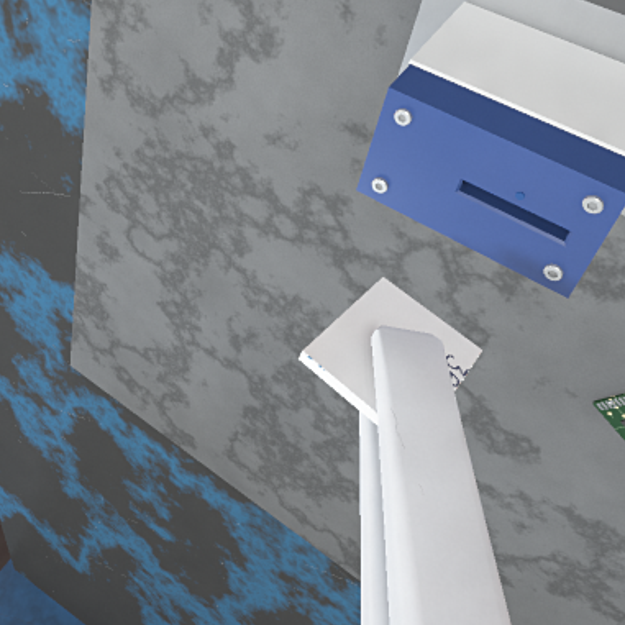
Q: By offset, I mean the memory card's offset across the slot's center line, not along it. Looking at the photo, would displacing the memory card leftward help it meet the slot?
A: No
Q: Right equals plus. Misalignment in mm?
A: -5.9 mm
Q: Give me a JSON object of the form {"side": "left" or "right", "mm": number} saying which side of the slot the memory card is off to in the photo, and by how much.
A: {"side": "left", "mm": 5.9}
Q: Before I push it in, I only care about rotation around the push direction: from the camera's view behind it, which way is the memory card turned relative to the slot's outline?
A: Clockwise
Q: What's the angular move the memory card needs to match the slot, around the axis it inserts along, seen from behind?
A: 3 degrees counterclockwise
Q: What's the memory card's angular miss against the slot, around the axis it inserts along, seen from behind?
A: 3 degrees clockwise
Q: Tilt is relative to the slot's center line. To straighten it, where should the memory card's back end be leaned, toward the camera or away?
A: It should be leaned away from the camera.
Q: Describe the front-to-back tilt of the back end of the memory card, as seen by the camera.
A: Leaning toward the camera
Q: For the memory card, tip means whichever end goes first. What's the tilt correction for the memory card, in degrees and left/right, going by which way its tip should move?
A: 8° left
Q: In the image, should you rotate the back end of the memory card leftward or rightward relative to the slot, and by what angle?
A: Rightward, 8°
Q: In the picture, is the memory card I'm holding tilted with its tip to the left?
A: No
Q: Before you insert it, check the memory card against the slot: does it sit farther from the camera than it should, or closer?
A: Farther
